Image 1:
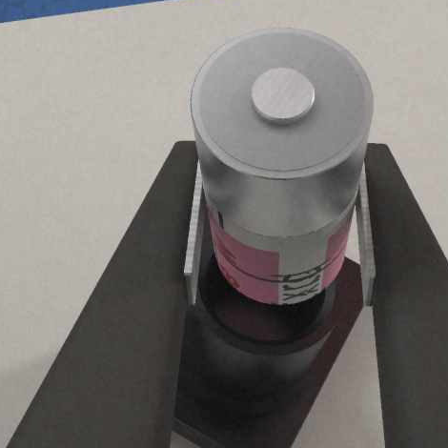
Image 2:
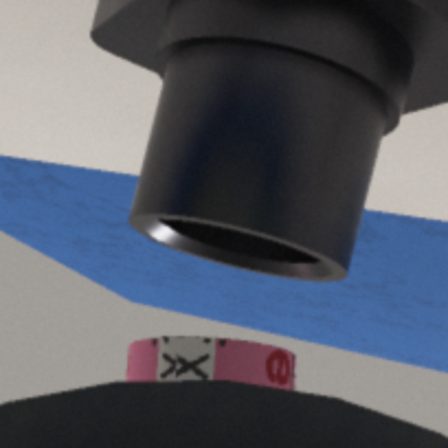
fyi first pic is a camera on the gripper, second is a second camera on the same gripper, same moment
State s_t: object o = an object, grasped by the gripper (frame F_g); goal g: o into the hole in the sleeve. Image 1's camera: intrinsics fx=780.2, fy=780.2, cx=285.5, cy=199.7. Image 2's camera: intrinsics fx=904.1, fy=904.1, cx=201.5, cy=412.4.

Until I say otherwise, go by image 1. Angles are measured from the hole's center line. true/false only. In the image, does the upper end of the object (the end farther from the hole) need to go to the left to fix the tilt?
false
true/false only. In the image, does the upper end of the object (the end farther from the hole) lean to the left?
true
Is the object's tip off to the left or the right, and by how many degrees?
The right, 8°
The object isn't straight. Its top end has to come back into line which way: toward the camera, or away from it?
away
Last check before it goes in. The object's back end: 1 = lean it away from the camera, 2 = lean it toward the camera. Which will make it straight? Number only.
1
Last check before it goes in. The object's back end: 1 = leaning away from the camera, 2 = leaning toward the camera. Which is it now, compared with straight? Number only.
2
